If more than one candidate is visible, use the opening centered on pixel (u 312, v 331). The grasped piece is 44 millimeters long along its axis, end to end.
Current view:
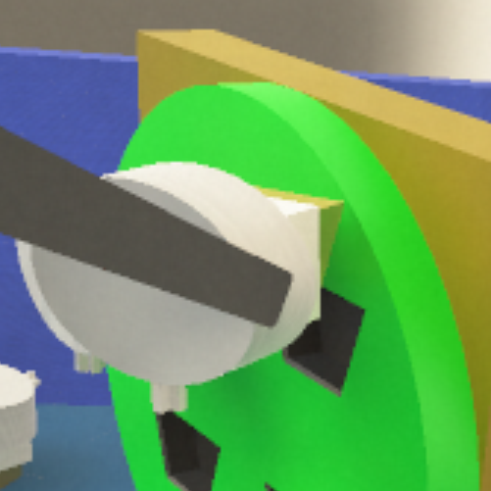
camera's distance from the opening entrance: 29.7 cm

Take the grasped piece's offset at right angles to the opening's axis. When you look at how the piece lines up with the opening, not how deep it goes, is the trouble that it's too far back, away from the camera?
No

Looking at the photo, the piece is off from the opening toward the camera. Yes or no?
Yes
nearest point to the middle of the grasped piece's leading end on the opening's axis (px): (281, 337)

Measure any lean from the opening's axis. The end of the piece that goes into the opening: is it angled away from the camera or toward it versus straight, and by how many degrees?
Away from the camera, 19°

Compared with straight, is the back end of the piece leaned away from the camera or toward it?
Toward the camera
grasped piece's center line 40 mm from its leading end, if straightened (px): (108, 260)
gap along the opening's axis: 8.6 mm
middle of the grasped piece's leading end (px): (279, 237)
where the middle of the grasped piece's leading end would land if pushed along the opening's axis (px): (312, 233)
